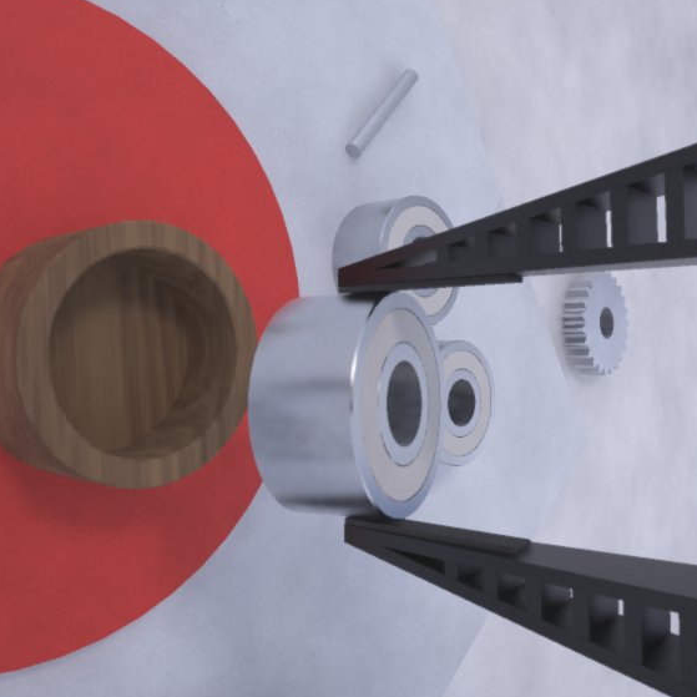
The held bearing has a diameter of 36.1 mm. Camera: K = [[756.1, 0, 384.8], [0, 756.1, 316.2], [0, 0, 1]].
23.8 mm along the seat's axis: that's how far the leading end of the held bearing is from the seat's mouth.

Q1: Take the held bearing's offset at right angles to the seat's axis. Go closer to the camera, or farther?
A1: Closer.
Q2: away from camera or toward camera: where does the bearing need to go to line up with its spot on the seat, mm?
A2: toward camera, 15.7 mm
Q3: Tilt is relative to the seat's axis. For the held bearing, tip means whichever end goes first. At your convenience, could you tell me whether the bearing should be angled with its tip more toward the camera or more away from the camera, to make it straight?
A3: Away
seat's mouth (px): (154, 353)
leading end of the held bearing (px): (311, 403)
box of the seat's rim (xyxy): [50, 248, 238, 459]
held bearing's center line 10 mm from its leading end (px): (364, 403)
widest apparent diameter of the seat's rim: 211 px
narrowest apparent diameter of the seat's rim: 187 px
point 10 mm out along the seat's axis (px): (187, 353)
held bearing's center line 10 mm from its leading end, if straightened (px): (354, 406)
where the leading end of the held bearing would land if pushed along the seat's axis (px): (225, 397)
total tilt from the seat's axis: 16 degrees
